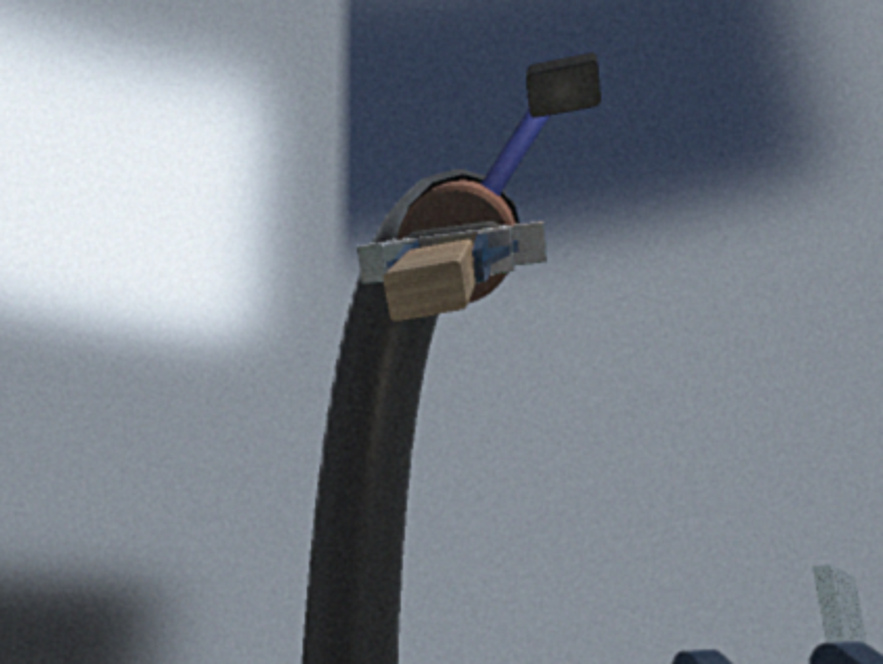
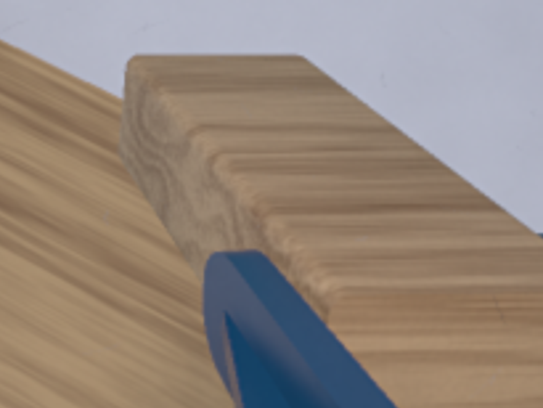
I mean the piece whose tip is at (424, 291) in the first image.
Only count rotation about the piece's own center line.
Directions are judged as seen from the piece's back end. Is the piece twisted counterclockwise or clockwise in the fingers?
Clockwise
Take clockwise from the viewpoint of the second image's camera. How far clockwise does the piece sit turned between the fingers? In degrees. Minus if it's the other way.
3
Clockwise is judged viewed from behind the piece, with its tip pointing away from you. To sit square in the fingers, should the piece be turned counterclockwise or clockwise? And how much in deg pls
Counterclockwise, 3 degrees
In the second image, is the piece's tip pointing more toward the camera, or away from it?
Away
